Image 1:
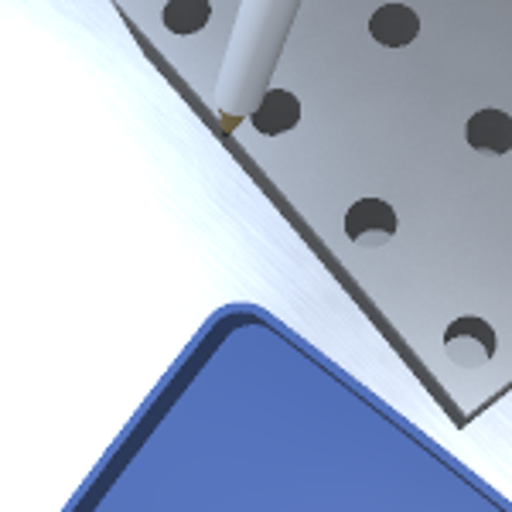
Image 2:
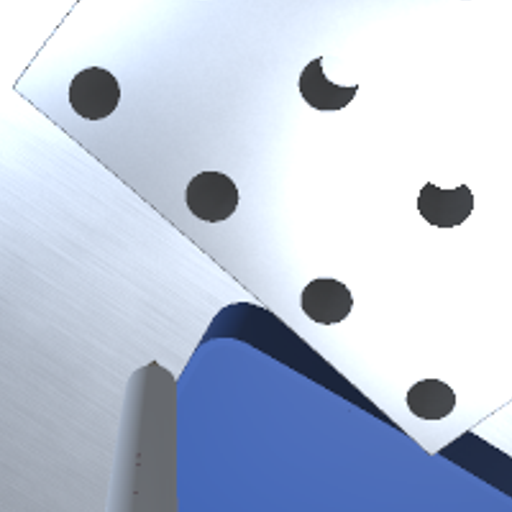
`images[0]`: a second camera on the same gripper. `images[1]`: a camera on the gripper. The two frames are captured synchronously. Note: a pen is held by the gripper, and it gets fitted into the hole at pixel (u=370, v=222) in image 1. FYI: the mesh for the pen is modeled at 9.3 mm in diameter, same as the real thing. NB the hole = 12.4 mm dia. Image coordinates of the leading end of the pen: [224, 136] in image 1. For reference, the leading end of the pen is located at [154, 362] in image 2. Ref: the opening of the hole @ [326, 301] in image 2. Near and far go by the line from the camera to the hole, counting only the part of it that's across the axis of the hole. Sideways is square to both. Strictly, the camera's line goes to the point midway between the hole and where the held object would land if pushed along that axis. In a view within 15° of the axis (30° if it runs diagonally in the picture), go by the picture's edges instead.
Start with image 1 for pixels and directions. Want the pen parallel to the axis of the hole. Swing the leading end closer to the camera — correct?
no

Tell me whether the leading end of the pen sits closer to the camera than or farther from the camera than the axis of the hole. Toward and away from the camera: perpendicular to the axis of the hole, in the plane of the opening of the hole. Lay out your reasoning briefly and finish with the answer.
Image 1: leading end at [224, 136], hole at [370, 222]
Image 2: leading end at [154, 362], hole at [326, 301]
Let g be the gap along the axis, d the offset away from image 1's camera, and s the offset to the right in image 1
s ≈ -23.7 mm
In image 1 it looks 22.5 mm out along the axis: 0.26 g + 0.95 d + 0.17 s = 22.5
In image 2 it looks 20.6 mm out along the axis: 0.45 g - 0.67 d - 0.59 s = 20.6
Solving: g = 40.0 mm, d = 17.0 mm
So: farther

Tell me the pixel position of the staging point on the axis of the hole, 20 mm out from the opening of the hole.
[367, 199]

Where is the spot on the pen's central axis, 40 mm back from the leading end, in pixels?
[262, 27]

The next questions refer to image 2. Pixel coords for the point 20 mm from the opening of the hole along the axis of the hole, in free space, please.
[313, 340]

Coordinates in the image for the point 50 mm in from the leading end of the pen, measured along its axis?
[144, 467]

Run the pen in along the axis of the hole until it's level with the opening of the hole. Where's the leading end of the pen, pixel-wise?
[206, 278]

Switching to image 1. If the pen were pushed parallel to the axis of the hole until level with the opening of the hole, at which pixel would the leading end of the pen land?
[252, 190]

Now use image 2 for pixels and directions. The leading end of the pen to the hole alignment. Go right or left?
right

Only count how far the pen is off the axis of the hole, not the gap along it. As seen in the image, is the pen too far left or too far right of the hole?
Too far left
